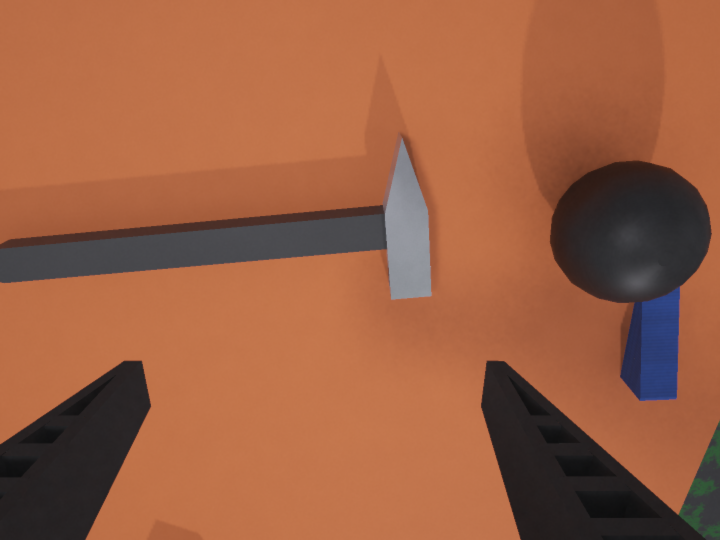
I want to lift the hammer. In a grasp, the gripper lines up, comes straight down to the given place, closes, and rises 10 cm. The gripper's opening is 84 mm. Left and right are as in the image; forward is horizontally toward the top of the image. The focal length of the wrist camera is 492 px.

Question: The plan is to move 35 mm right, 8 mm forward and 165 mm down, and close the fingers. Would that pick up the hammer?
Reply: Yes.

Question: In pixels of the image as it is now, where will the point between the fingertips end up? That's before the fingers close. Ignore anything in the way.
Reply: (401, 188)

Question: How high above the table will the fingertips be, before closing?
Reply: 12 mm

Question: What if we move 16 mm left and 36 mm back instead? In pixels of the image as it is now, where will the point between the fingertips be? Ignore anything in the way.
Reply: (264, 491)

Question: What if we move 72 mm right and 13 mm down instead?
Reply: (583, 353)

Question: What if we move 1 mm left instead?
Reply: (313, 383)
